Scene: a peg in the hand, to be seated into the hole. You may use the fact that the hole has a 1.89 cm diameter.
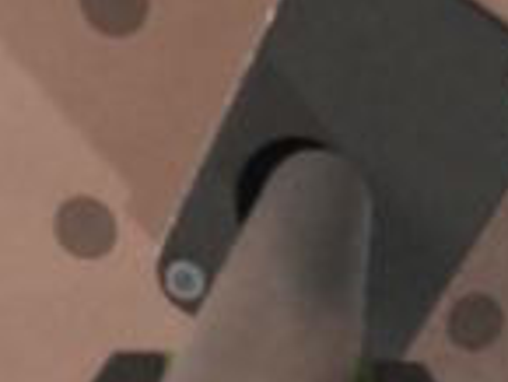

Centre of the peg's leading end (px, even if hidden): x=317, y=204
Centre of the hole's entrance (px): x=295, y=201
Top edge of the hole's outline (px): x=294, y=135
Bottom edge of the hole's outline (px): x=296, y=264
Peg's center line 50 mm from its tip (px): x=286, y=313
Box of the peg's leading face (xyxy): [276, 160, 359, 246]
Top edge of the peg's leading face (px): x=317, y=160

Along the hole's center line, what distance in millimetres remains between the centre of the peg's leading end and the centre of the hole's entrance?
Can't tell exactly when looking along the axis: about 0 to 6 mm. A side view would help.
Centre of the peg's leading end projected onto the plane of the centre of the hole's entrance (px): x=317, y=203

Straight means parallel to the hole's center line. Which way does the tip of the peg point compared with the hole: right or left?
Right

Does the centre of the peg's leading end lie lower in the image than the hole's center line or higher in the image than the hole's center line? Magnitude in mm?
Lower, 0.2 mm

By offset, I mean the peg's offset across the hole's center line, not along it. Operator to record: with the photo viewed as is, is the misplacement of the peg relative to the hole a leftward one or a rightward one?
Rightward

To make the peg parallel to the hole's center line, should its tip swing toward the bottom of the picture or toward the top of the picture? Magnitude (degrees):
Down, 4 degrees

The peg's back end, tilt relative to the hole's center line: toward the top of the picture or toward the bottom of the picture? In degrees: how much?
Down, 4 degrees
